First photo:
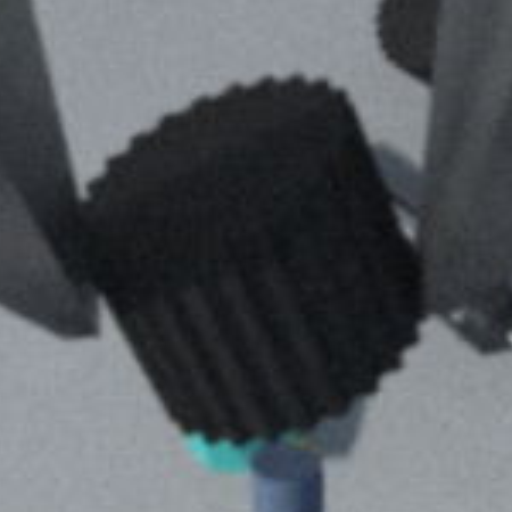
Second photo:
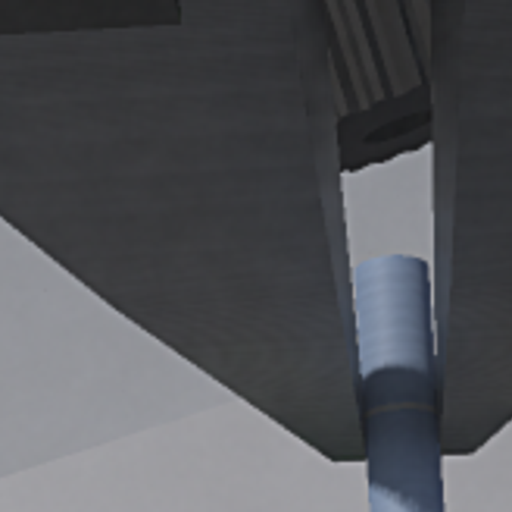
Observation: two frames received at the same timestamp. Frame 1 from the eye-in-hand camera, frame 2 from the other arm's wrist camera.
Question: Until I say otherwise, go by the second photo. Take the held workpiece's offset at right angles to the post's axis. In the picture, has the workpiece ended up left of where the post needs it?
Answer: No
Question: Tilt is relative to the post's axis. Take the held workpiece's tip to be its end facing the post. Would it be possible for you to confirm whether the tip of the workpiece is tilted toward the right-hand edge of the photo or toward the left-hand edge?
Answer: It is tilted toward the right-hand edge.
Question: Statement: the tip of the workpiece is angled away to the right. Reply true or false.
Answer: true
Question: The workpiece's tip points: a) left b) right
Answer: b
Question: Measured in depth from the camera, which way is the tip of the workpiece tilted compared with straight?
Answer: Away from the camera
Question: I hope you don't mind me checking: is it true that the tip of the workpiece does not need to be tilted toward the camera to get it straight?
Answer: No
